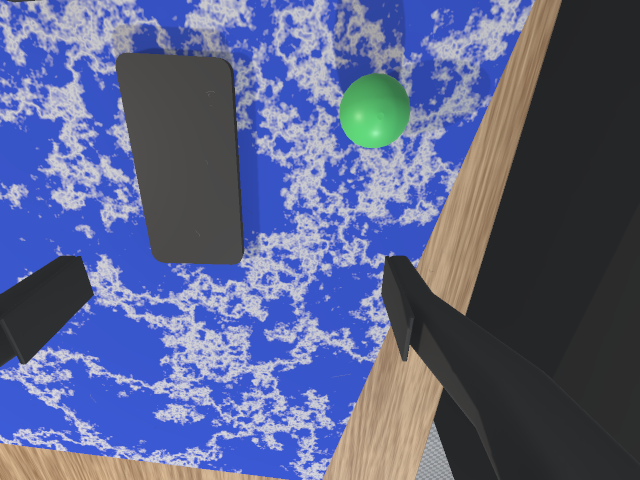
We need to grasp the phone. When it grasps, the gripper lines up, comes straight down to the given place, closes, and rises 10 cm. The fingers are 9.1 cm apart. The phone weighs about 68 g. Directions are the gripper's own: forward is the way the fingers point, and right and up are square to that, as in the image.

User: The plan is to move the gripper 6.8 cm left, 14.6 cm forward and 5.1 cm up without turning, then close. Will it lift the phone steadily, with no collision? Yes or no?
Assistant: Yes

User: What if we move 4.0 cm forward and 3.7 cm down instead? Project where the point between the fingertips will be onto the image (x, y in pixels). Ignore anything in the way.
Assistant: (261, 298)

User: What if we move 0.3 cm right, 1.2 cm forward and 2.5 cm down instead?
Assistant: (257, 316)

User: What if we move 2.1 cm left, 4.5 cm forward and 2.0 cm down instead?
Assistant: (214, 260)

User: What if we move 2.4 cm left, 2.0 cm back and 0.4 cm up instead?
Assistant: (122, 306)

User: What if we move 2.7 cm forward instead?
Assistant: (251, 238)

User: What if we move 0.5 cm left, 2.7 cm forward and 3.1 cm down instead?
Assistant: (244, 304)

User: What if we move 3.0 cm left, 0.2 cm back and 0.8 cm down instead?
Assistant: (142, 301)

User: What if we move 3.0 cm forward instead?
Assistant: (252, 234)
